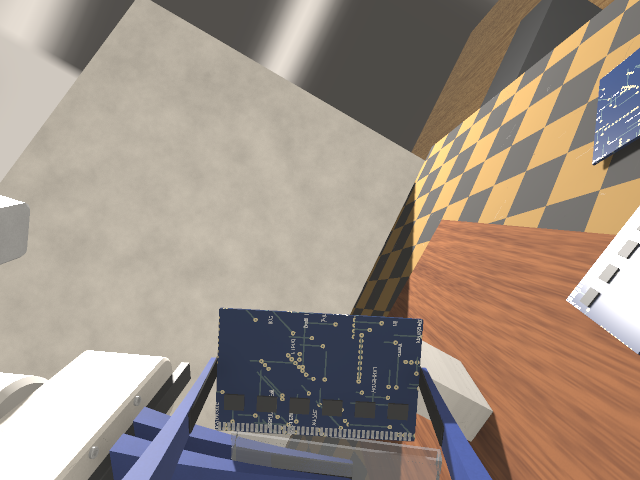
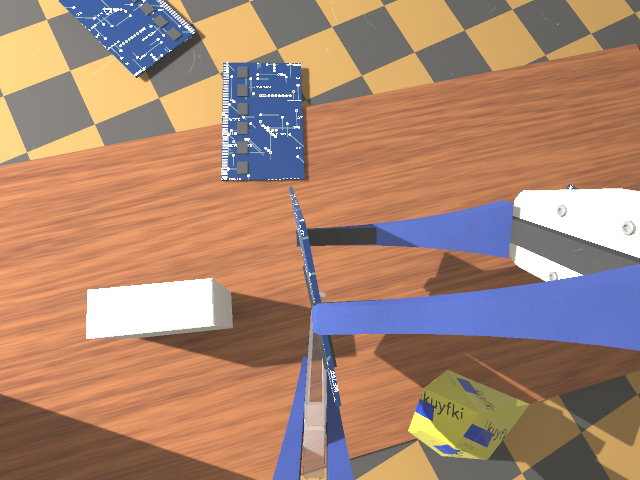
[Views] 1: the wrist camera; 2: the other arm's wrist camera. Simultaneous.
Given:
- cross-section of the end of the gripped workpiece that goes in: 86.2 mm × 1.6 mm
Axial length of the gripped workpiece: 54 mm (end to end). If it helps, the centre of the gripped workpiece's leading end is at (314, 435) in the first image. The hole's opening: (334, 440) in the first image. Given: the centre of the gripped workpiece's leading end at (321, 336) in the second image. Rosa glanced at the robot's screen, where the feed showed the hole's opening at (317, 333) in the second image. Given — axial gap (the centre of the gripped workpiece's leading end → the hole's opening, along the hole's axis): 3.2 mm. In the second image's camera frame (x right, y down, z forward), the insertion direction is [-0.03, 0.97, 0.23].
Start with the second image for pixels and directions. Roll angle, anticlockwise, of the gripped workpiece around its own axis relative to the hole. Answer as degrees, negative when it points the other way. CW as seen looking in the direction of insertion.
7
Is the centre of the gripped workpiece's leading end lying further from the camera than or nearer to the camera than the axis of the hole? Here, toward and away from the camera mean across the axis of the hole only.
nearer
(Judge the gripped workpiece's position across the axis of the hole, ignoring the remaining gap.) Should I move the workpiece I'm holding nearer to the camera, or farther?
I should move it farther.
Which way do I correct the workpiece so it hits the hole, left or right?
left
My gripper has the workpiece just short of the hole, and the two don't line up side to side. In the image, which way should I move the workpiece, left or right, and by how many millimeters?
Left, 1.7 mm
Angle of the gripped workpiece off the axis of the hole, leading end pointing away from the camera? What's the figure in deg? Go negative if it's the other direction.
1
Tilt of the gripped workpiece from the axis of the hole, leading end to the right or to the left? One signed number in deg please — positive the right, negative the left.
12
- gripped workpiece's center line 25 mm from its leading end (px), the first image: (317, 379)
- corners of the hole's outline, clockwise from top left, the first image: (237, 424), (437, 451), (438, 458), (234, 430)
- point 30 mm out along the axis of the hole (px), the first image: (337, 381)
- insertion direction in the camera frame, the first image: [-0.04, 0.96, 0.28]
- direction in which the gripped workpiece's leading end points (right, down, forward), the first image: [-0.05, 1.00, 0.07]
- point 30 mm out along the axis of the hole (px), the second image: (319, 262)
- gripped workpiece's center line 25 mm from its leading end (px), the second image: (309, 275)
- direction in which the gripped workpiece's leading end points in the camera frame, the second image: [0.18, 0.96, 0.23]
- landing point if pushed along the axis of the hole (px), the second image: (321, 343)
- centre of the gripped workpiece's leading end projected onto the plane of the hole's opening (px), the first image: (314, 441)
